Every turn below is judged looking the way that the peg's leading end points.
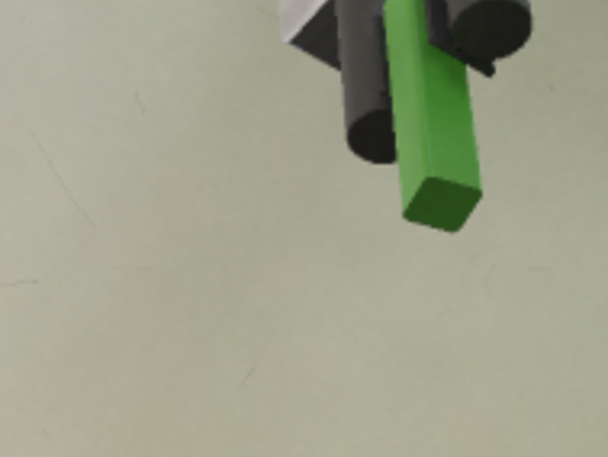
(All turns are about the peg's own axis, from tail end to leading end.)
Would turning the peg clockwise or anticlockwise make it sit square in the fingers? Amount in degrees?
14° anticlockwise
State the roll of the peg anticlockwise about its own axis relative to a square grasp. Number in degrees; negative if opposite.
-14
